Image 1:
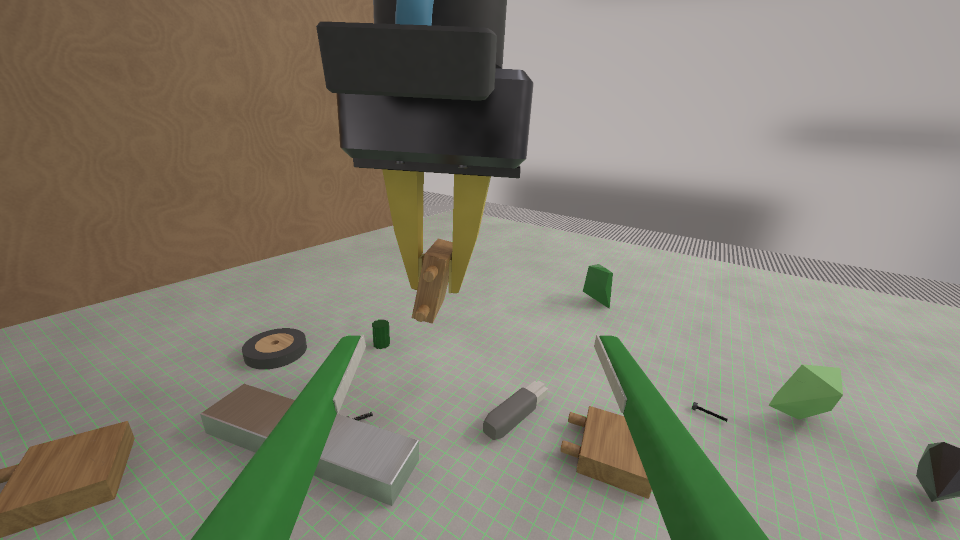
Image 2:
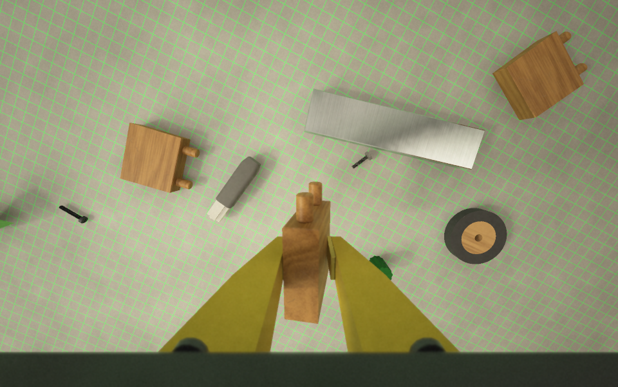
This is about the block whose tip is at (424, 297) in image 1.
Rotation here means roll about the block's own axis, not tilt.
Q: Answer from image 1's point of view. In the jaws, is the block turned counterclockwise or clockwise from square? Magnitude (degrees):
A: 10.6° clockwise
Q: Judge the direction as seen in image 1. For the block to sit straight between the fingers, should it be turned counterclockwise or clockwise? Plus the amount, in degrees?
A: 10.6° counterclockwise
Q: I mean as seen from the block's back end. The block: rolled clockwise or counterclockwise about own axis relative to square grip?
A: counterclockwise
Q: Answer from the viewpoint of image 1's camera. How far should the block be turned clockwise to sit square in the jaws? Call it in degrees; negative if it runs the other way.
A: -10.6
